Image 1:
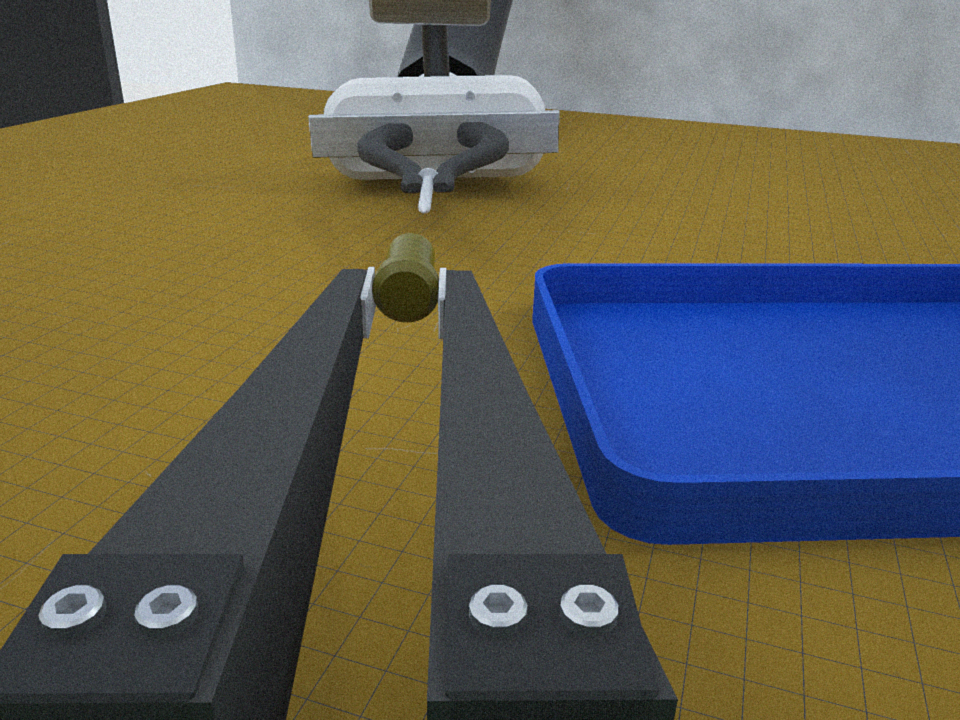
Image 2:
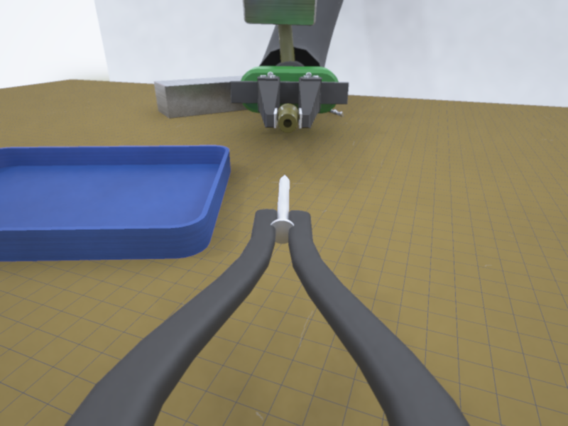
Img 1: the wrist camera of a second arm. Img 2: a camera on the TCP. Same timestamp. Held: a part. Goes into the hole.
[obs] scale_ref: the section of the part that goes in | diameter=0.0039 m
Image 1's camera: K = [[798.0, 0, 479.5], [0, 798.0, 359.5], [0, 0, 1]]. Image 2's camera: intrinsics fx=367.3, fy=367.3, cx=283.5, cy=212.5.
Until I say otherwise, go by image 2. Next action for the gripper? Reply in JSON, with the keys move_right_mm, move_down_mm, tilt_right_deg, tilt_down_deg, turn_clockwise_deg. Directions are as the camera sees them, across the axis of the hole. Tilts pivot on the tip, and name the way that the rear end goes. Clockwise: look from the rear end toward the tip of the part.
{"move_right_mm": 0.5, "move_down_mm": -8.6, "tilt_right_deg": 0, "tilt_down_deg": -3, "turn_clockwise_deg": 0}

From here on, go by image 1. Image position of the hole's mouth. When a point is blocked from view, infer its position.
x=411, y=255

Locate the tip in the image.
x=423, y=212

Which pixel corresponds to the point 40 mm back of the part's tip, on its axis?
x=427, y=183

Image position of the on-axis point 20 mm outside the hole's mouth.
x=415, y=228

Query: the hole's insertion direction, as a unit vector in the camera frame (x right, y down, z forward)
[0.02, 0.46, -0.89]

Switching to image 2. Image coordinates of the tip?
x=284, y=175

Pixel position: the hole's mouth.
x=287, y=123

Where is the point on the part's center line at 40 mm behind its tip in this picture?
x=282, y=223

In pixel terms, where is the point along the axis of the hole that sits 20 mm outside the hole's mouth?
x=287, y=131

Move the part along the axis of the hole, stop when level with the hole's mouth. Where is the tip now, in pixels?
x=286, y=138

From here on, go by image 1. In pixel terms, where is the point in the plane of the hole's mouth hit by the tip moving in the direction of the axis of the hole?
x=413, y=289
